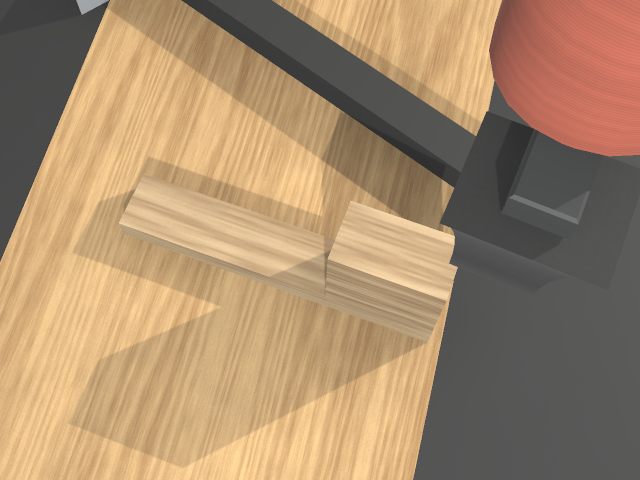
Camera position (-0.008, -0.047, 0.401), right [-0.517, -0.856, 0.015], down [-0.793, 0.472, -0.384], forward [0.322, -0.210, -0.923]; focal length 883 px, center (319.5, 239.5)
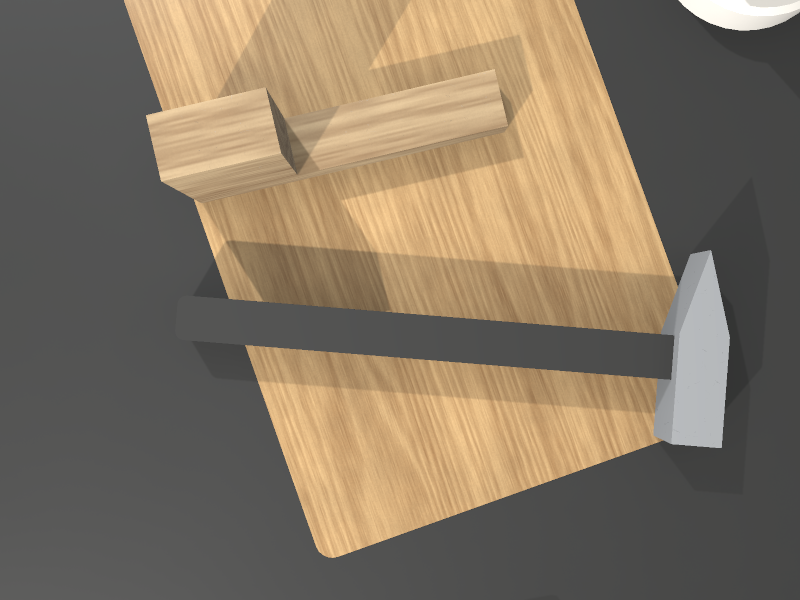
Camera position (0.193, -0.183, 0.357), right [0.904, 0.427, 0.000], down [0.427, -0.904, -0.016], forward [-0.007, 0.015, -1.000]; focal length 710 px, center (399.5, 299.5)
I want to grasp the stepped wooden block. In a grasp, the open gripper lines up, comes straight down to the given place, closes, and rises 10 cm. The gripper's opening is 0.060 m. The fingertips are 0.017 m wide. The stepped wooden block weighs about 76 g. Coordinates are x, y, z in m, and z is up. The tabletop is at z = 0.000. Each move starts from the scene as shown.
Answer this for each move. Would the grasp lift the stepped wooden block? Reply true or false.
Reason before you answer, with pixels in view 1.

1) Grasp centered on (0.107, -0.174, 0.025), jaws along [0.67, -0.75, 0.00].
Open fingertips: (397, 284) and (430, 171)
Their height above the table: 0.025 m
Way in: a finger hits the stepped wooden block at (385, 251).
Answer: false

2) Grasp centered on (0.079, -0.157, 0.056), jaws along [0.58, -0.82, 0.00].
Open fingertips: (400, 329) and (451, 206)
Their height above the table: 0.056 m
Way in: clear.
The fingers overlap it by 0.004 m from their tips.
Width at the pads: 0.028 m
Once gripped, the pads press on it head-on.
Weight: about 76 g
Center of mass: (341, 263), 0.037 m horizontally from the middle of where it's gripped
The pads can hold that.
Answer: true

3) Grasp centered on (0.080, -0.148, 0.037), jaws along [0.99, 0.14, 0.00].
Open fingertips: (359, 241) and (450, 341)
Their height above the table: 0.037 m
Way in: a finger hits the stepped wooden block at (345, 229).
Answer: false

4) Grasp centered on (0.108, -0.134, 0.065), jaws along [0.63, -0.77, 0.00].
Open fingertips: (319, 293) and (366, 168)
Their height above the table: 0.065 m
Way in: clear.
Between the pads: nothing. They close 0.004 m short of it.
Answer: false

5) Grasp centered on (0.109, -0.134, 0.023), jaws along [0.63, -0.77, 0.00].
Open fingertips: (318, 323) and (361, 208)
Their height above the table: 0.023 m
Way in: clear.
The fingers overlap it by 0.038 m from their tips.
Width at the pads: 0.028 m
Once gripped, the pads press on it head-on.
Weight: about 76 g
Center of mass: (341, 263), 0.001 m horizontally from the middle of where it's gripped
The pads can hold that.
Answer: true

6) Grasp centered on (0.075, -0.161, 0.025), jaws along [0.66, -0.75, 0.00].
Open fingertips: (413, 355) and (447, 234)
Their height above the table: 0.025 m
Way in: clear.
The fingers overlap it by 0.035 m from their tips.
Width at the pads: 0.028 m
Once gripped, the pads press on it head-on.
Weight: about 76 g
Center of mass: (341, 263), 0.045 m horizontally from the middle of where it's gripped
The pads can hold that.
Answer: true
